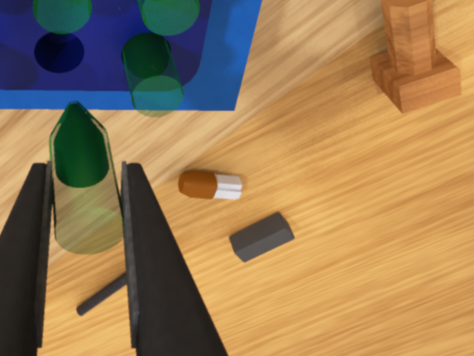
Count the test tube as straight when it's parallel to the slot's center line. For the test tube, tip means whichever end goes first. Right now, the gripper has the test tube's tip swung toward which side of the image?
Left
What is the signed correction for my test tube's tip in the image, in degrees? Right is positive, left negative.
3°
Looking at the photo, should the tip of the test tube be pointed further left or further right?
It should be pointed further right.
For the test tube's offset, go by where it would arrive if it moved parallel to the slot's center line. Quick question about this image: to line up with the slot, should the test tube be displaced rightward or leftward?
It should be displaced leftward.
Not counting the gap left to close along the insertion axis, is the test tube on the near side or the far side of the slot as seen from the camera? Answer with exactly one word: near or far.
near
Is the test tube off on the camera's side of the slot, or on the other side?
the camera's side
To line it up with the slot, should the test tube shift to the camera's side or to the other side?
the other side
